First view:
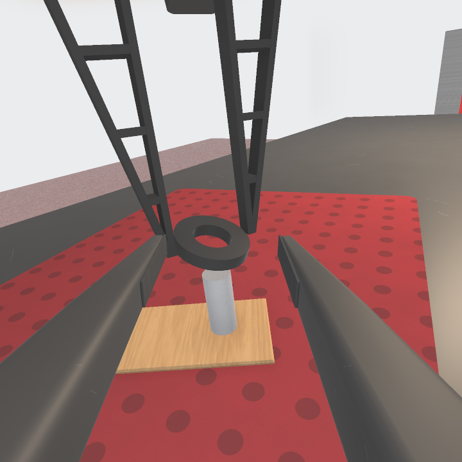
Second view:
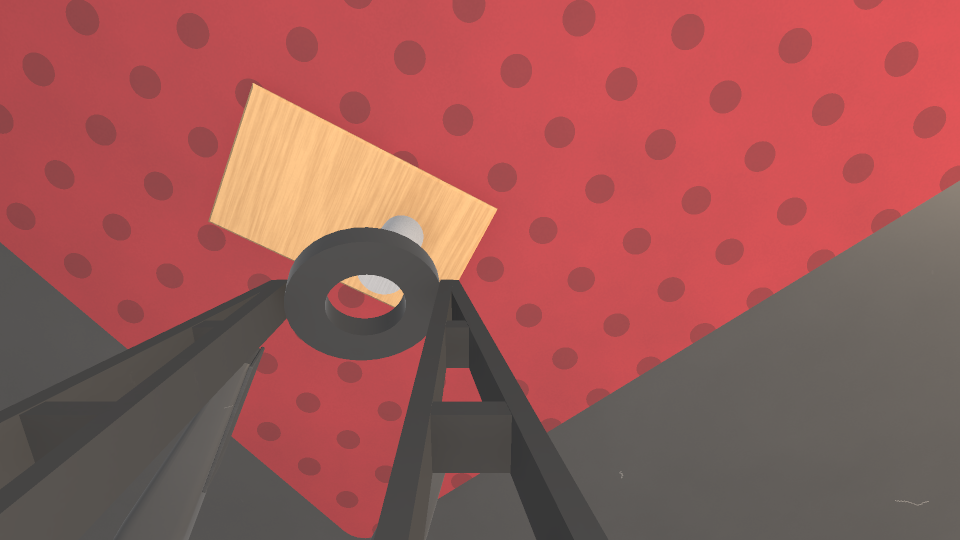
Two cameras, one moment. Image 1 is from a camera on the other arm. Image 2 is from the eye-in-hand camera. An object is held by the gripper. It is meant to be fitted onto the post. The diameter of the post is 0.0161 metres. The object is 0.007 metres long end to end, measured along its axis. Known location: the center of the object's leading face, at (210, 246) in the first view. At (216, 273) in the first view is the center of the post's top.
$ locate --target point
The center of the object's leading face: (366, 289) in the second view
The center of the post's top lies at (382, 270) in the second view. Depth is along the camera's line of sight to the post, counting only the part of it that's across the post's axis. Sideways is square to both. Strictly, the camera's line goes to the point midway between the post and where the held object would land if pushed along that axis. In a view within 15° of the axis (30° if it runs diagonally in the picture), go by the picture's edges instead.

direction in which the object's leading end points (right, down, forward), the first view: [-0.21, 0.83, 0.52]

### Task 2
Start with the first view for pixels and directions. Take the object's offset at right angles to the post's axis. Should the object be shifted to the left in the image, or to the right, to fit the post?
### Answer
It should be shifted to the right.
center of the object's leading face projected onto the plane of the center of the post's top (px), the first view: (214, 273)
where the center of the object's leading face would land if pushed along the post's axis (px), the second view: (378, 268)

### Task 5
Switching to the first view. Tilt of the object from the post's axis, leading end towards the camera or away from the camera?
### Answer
away
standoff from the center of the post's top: 16.6 mm
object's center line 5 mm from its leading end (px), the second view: (366, 301)

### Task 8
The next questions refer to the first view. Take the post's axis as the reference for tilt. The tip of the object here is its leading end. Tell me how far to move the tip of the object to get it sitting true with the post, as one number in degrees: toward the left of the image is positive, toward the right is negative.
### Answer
-17°

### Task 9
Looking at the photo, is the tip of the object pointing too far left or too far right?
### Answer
It's pointing too far left.
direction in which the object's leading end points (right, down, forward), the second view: [-0.20, -0.59, 0.79]

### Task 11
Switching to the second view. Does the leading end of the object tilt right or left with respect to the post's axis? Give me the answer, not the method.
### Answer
left
